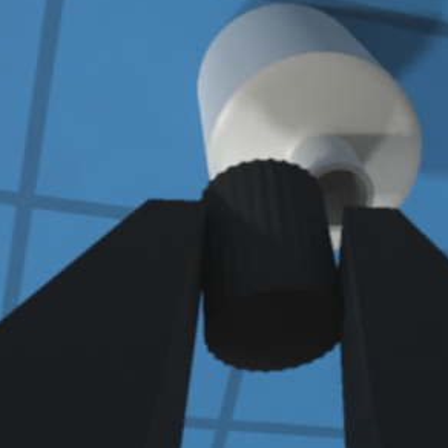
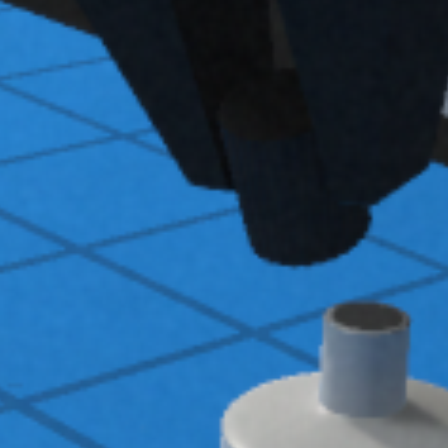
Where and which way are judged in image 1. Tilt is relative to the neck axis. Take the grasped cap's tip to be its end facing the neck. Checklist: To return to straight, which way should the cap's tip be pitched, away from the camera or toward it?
The tip should be pitched 20° away from the camera.

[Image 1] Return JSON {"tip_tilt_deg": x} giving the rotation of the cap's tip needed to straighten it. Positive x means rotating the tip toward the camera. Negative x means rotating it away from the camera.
{"tip_tilt_deg": -20}

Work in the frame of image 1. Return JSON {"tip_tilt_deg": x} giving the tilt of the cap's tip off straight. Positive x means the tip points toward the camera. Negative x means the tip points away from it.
{"tip_tilt_deg": 20}

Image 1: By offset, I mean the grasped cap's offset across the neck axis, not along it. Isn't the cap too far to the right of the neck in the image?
No

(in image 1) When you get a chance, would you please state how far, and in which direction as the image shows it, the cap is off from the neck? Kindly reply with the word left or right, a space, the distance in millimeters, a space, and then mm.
left 11 mm

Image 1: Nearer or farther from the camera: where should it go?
farther

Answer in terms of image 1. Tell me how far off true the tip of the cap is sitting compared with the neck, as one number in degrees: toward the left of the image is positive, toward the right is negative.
-9°
